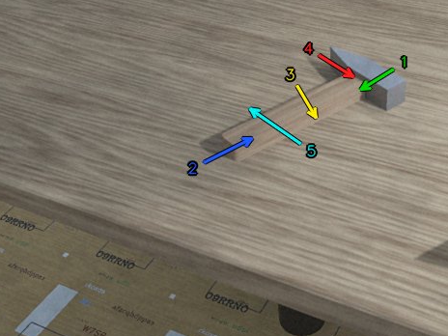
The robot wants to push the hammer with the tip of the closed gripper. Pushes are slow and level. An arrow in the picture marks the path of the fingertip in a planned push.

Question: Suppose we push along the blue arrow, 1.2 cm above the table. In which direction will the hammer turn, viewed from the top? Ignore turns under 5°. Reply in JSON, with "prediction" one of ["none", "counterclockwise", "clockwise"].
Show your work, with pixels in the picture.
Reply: The push goes from (204, 162) to (251, 138).
In the picture, it goes mostly right.
The center of mass is at (361, 82).
The push's line passes through the center of mass.
Pushing right, through the center of mass, slides it with almost no turn.
Answer: {"prediction": "none"}
